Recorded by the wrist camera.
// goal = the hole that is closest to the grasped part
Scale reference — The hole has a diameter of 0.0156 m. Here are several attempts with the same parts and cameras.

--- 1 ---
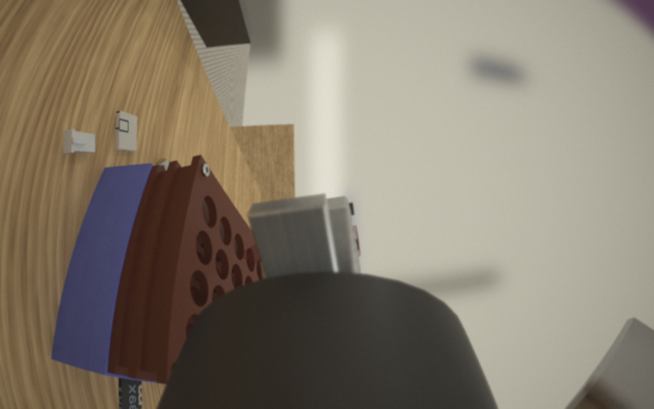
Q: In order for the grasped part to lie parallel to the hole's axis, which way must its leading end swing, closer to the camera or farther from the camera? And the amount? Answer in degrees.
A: 0°
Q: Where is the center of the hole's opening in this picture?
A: (222, 264)
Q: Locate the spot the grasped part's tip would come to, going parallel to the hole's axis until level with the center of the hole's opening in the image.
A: (224, 257)

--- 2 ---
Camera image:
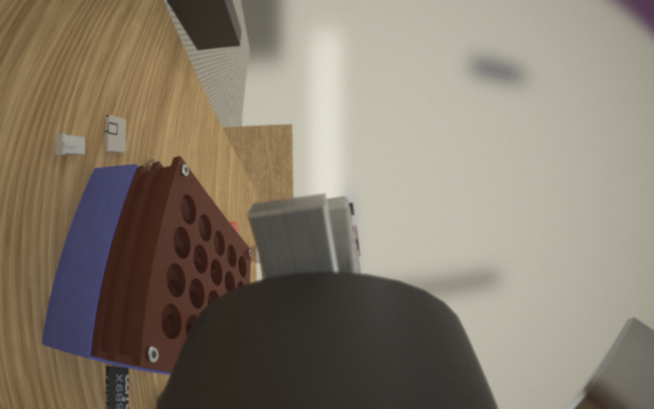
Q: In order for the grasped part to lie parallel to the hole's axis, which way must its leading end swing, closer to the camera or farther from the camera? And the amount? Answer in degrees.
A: 0°
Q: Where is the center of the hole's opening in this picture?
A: (200, 259)
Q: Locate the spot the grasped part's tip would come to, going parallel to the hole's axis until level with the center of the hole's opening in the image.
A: (201, 258)

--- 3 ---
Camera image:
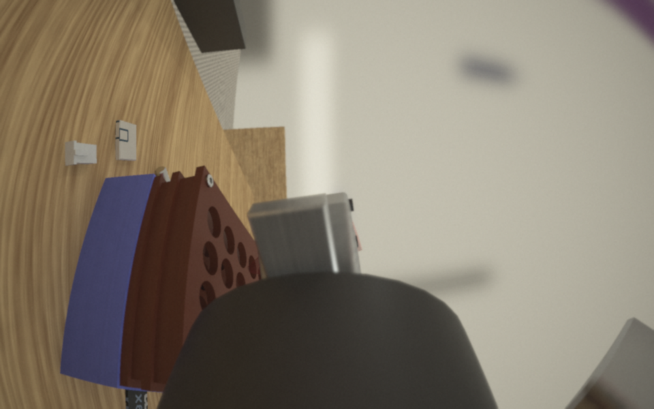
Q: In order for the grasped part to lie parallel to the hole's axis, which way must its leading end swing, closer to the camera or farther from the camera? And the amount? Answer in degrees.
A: closer, 7°
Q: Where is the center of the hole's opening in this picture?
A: (227, 273)
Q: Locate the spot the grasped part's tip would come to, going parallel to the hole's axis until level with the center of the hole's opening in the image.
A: (230, 271)

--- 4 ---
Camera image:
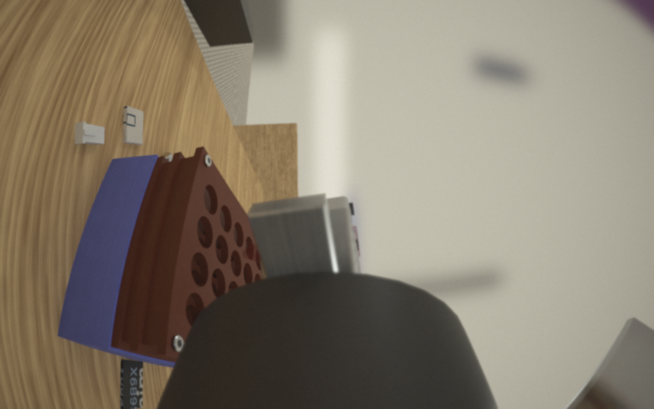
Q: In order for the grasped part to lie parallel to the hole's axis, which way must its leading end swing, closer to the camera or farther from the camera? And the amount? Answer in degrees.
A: 0°
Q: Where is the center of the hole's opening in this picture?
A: (222, 249)
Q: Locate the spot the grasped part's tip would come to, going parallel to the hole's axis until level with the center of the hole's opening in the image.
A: (220, 256)

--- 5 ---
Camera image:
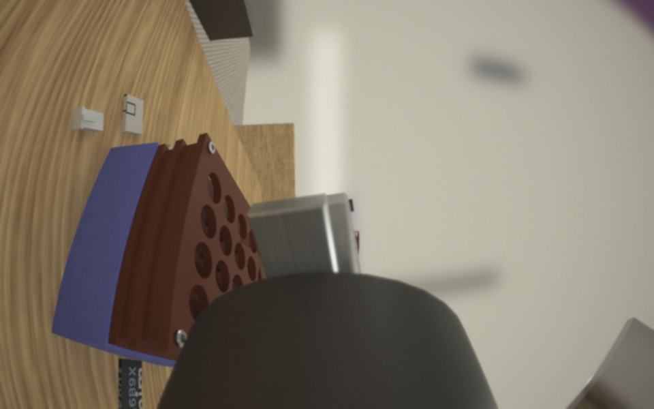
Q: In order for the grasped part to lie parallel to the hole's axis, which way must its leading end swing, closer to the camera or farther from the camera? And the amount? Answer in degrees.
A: farther, 3°
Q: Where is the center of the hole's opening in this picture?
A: (226, 240)
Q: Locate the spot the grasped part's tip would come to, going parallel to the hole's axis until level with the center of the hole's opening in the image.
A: (225, 240)

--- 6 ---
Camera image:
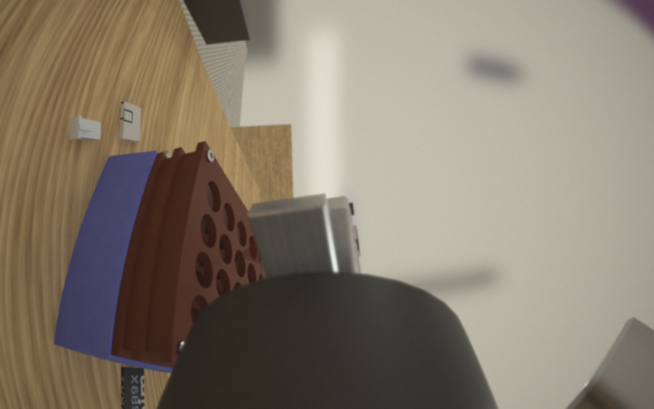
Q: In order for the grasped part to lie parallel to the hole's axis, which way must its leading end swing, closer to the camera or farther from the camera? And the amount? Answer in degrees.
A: 0°
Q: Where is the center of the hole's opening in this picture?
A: (226, 249)
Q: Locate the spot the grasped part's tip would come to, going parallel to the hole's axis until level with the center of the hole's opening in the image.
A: (228, 256)

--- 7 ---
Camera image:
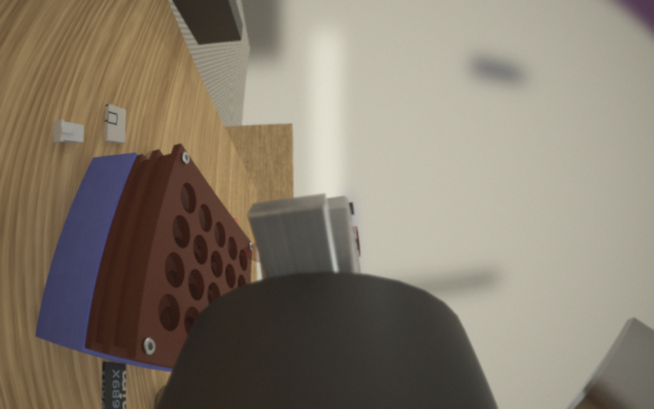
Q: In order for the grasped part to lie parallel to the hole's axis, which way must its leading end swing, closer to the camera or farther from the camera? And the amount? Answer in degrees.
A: farther, 2°
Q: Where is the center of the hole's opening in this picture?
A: (200, 249)
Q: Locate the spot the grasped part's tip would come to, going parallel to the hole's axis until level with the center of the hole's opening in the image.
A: (204, 256)

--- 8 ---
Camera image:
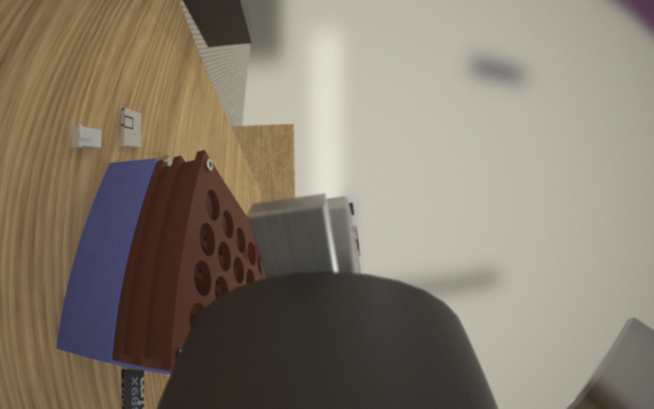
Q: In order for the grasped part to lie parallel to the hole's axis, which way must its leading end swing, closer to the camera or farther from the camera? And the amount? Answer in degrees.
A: 0°
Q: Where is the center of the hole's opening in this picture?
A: (224, 256)
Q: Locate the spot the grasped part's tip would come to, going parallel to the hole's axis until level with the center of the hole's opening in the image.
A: (224, 256)
